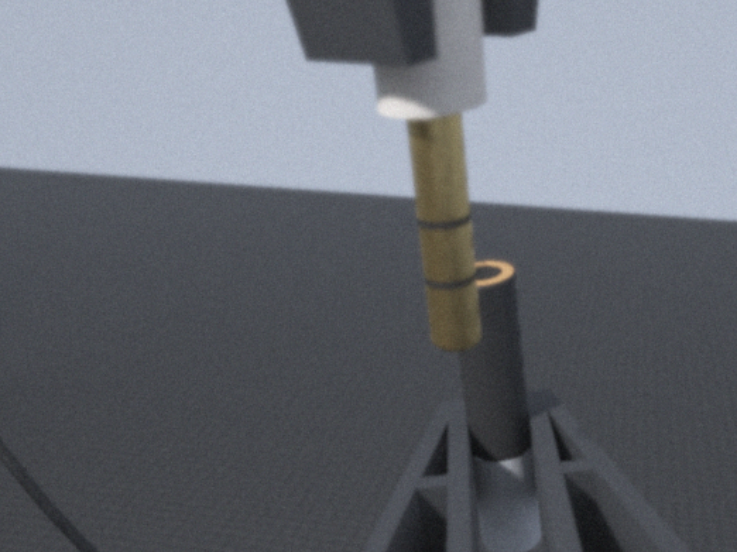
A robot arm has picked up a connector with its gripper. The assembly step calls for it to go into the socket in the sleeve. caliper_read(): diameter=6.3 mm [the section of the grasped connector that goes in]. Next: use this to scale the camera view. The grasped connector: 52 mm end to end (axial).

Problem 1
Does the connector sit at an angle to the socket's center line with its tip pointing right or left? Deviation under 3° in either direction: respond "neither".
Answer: neither

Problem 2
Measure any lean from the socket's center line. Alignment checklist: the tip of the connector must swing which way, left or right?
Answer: right

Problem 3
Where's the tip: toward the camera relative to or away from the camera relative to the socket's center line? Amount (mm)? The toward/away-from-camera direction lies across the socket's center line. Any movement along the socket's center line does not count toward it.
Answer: Toward, 25 mm

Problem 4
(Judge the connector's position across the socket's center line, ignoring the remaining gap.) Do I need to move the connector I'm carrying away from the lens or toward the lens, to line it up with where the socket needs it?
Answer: I need to move it away from the lens.

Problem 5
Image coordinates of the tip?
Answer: [457, 344]

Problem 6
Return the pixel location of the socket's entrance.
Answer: [481, 273]

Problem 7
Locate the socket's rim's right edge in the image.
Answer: [502, 270]

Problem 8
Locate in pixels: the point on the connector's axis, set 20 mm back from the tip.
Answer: [441, 192]

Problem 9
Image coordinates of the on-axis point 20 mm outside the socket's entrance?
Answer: [466, 141]

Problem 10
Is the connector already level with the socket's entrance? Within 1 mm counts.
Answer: Yes

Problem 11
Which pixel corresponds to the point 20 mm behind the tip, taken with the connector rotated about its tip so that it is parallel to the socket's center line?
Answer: [436, 191]

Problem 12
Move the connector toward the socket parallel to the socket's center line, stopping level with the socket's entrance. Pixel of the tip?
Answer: [457, 346]

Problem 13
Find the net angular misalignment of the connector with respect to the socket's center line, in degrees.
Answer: 2°
